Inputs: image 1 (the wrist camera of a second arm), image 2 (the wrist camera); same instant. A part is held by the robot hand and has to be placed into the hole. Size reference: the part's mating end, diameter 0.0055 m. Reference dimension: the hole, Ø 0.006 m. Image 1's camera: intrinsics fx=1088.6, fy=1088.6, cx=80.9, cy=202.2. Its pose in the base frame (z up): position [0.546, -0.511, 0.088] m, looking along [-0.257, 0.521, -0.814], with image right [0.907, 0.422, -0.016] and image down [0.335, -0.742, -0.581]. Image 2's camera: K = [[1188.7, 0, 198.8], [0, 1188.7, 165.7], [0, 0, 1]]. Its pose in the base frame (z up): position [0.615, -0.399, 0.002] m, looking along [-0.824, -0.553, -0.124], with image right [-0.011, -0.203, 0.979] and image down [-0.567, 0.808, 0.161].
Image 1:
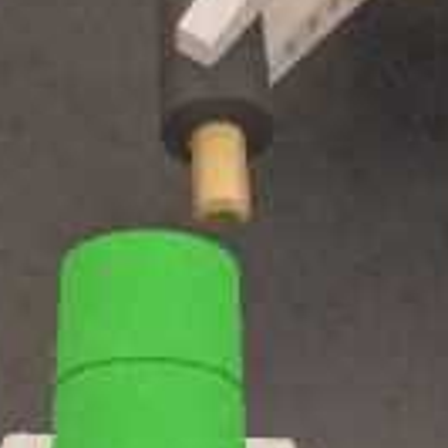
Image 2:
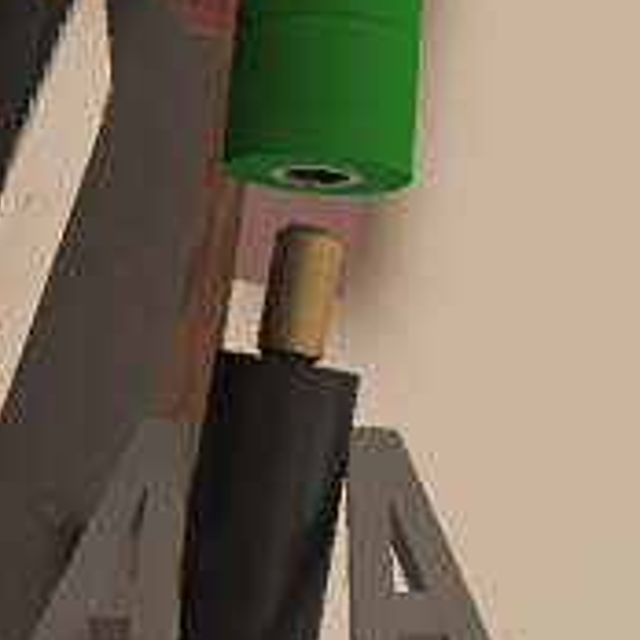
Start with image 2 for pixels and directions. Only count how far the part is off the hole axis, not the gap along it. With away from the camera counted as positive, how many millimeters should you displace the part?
7.1 mm

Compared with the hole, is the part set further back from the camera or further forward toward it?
Further forward

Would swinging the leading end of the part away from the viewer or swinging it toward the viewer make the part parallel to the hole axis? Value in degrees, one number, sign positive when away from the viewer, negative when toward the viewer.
1

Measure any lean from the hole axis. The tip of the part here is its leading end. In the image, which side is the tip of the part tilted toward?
Right

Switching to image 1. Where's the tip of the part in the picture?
(222, 220)

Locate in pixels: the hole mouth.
(149, 272)

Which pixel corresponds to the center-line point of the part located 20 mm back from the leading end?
(212, 69)

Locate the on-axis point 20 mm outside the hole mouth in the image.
(150, 101)

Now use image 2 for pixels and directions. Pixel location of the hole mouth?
(316, 175)

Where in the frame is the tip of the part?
(310, 228)

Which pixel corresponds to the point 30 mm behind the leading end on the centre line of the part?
(246, 606)

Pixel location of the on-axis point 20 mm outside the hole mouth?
(300, 404)

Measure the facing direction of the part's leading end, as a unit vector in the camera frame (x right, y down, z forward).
[0.18, -0.97, 0.18]

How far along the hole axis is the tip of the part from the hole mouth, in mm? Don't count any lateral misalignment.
5.9 mm

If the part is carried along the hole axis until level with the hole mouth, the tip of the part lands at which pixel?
(315, 157)

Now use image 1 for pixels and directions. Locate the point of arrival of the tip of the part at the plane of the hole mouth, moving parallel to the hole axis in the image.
(224, 275)
